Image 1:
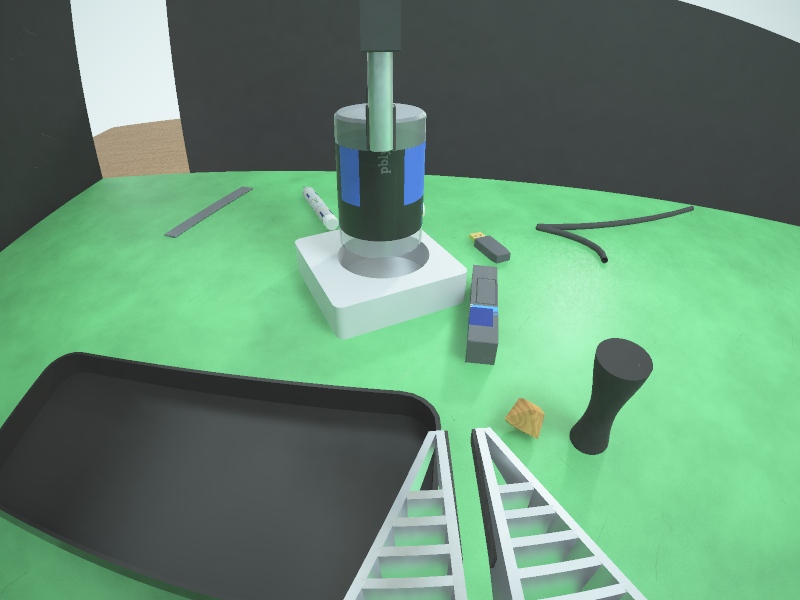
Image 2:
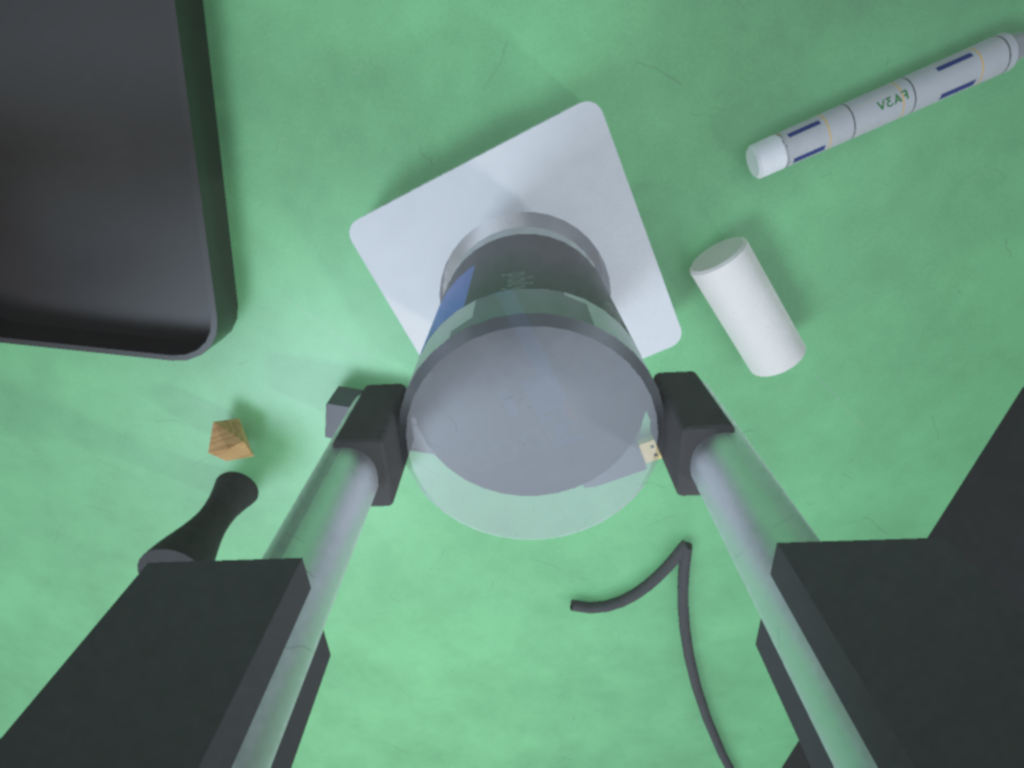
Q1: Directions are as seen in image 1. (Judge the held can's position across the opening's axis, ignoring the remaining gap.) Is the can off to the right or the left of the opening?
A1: It's off to the left.
